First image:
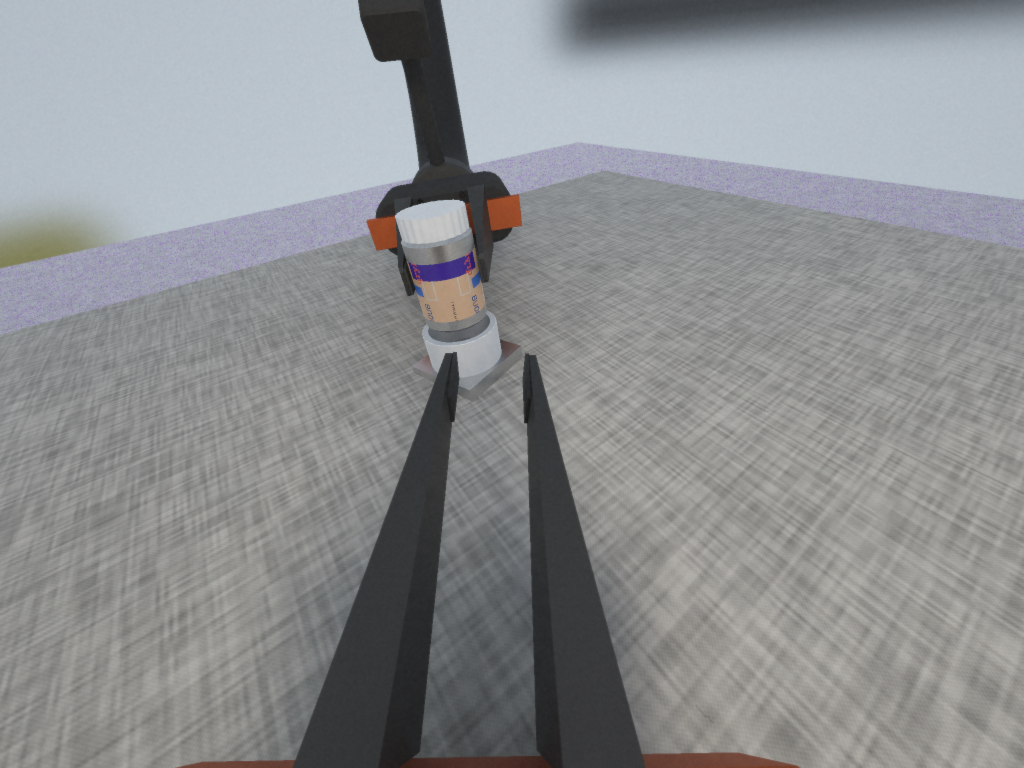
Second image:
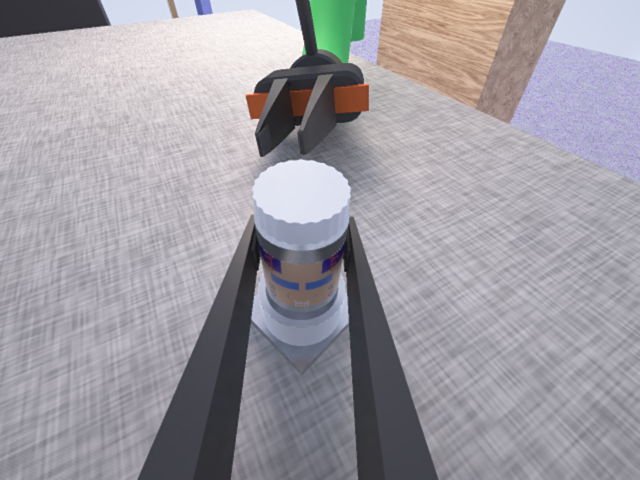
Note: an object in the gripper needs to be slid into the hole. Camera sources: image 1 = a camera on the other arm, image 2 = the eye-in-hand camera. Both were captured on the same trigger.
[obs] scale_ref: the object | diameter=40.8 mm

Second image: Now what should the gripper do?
It's lined up and straight, so slide it straight in.
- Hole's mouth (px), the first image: (459, 325)
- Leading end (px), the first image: (456, 317)
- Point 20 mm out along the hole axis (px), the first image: (452, 297)
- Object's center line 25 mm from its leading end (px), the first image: (448, 281)
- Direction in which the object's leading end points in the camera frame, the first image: [0.13, 0.77, 0.62]
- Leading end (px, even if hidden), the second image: (302, 281)
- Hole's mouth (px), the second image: (302, 286)
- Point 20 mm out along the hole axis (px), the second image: (301, 266)
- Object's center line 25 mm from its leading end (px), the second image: (302, 253)
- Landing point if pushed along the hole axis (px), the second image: (302, 286)
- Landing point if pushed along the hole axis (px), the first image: (458, 325)
